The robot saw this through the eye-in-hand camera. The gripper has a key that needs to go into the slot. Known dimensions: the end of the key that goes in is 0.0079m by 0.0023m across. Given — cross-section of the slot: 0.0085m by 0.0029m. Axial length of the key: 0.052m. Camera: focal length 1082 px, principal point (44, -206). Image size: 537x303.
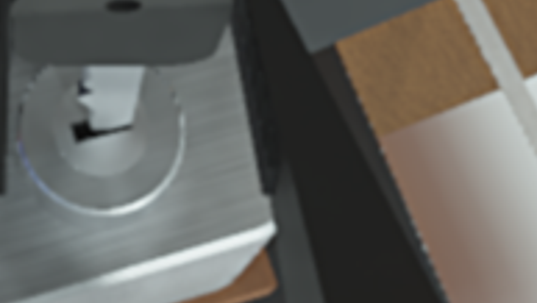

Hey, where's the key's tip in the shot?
(101, 121)
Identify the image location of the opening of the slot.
(100, 126)
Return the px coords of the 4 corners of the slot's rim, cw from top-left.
(69, 124), (126, 108), (132, 128), (75, 144)
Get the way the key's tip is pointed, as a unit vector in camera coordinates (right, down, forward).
[0.00, 0.55, 0.83]
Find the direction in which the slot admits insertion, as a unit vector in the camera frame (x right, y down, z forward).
[0.00, 0.55, 0.83]
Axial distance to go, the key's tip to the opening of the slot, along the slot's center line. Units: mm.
0.2 mm
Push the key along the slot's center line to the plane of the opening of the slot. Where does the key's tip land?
(101, 121)
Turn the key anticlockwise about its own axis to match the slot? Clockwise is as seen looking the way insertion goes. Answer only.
yes
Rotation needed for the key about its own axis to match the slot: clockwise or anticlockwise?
anticlockwise
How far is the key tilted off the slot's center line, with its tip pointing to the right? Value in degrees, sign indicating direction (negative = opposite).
0
